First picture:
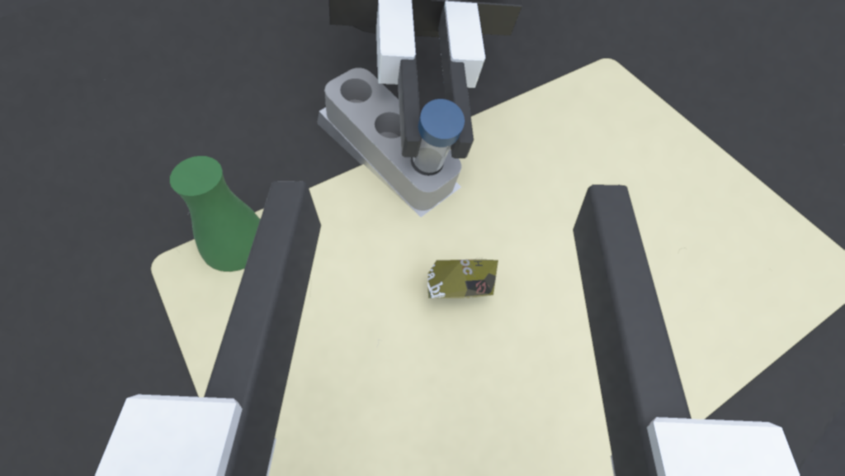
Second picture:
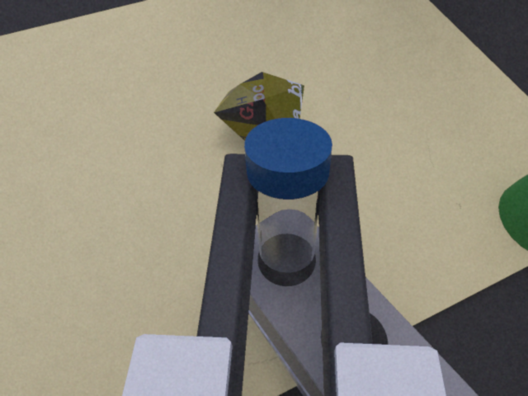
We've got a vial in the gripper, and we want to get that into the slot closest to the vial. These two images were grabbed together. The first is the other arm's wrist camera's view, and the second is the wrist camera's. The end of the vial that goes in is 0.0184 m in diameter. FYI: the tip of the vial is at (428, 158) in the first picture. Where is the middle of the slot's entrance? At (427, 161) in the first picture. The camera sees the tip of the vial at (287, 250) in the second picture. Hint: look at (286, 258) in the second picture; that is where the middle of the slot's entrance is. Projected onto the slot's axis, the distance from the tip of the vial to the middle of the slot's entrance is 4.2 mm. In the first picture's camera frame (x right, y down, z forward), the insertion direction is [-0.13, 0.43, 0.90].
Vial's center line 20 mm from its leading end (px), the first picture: (434, 142)
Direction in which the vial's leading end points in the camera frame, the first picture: [-0.13, 0.28, 0.95]
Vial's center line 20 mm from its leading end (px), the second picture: (287, 210)
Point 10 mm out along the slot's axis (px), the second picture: (286, 244)
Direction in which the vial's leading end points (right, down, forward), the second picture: [0.04, 0.70, 0.72]
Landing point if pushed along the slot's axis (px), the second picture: (286, 256)
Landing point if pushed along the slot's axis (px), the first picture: (427, 162)
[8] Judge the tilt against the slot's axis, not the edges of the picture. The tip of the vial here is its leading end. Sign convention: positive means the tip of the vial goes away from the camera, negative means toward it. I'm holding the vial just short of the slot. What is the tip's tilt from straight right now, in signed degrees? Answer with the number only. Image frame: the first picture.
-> 9
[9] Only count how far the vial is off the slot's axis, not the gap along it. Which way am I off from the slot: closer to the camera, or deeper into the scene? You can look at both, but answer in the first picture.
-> Closer to the camera.
